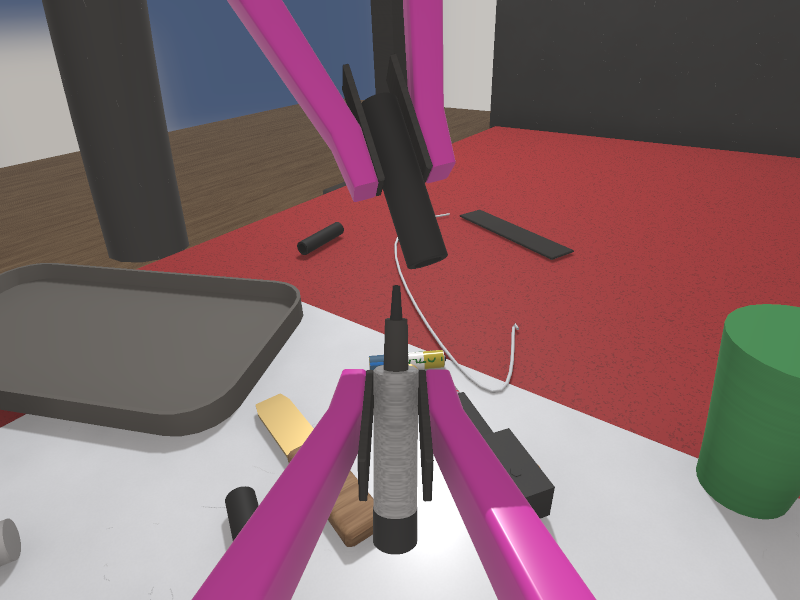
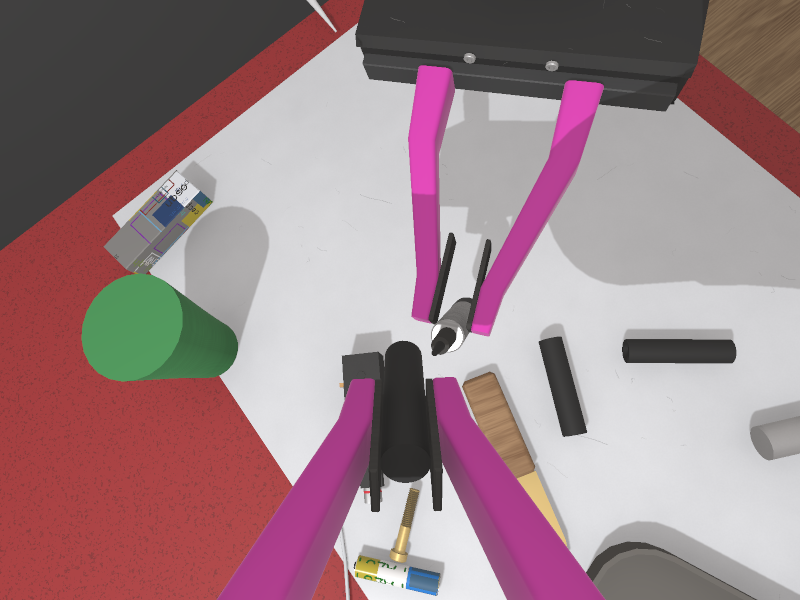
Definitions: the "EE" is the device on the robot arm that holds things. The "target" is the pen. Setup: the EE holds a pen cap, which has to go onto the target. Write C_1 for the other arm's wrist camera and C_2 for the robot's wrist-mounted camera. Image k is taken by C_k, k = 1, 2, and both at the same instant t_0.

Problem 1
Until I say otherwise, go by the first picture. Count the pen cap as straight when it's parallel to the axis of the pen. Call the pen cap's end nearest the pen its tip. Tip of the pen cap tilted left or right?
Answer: Right
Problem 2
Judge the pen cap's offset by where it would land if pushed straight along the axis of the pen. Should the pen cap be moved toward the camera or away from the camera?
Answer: toward the camera
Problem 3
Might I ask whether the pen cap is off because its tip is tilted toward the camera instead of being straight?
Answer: Yes
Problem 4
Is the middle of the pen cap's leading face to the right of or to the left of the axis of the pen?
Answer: Right
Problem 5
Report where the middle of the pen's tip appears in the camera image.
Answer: (396, 285)
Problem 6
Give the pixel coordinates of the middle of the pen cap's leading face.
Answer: (427, 262)
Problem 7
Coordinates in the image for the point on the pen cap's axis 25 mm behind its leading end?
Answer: (403, 184)
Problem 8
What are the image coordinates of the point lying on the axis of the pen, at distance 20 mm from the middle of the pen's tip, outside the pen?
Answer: (396, 217)
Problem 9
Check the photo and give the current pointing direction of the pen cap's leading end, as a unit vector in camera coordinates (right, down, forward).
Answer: [0.29, 0.95, -0.10]
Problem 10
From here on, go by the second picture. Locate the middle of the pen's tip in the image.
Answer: (434, 353)
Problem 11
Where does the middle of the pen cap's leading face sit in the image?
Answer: (403, 356)
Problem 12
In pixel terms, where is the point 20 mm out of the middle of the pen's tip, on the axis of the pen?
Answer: (421, 369)
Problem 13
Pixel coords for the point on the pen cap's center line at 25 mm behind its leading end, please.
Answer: (404, 399)
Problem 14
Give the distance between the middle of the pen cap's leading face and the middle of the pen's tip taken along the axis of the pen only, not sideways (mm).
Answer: 6.9
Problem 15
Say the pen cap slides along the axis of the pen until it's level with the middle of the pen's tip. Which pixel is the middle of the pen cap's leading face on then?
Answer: (408, 351)
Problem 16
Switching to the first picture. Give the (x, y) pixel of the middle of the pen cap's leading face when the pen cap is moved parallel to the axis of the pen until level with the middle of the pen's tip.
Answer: (427, 285)
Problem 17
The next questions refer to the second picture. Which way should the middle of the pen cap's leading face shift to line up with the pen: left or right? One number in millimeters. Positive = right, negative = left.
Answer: 9.5
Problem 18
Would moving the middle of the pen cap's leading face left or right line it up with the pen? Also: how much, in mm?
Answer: 9.5 mm right
